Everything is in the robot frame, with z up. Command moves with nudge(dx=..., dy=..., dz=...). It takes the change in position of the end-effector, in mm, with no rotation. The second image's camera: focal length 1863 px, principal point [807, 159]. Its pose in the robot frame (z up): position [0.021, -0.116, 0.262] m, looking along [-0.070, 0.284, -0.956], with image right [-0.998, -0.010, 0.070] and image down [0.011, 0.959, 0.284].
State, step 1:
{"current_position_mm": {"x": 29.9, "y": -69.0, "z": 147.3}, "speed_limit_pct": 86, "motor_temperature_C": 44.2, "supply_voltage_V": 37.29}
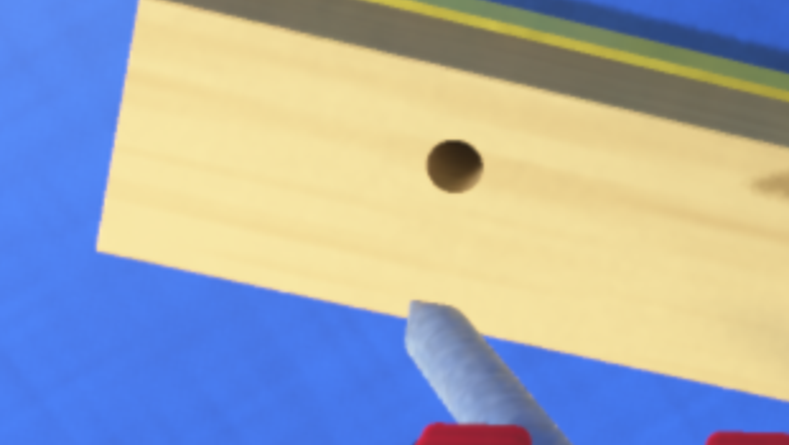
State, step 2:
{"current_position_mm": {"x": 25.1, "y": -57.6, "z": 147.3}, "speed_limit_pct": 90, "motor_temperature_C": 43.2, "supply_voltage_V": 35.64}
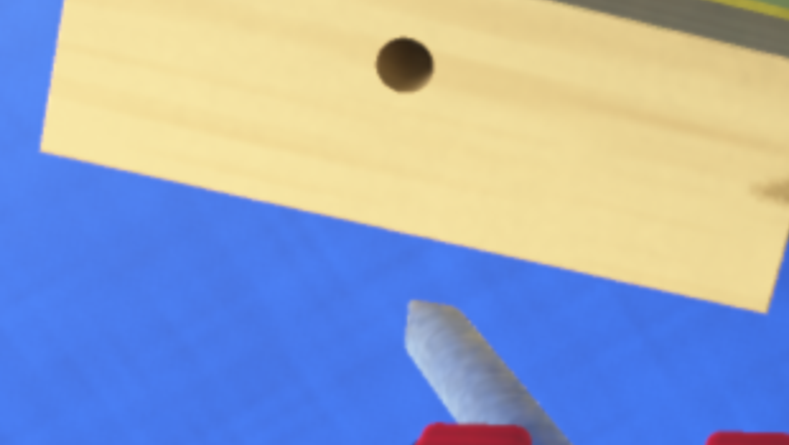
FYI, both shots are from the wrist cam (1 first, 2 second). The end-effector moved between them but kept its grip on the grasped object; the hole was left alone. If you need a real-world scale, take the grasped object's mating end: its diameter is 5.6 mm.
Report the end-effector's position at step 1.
{"x": 29.9, "y": -69.0, "z": 147.3}
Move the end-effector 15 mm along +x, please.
nudge(dx=15.0, dy=0.0, dz=0.0)
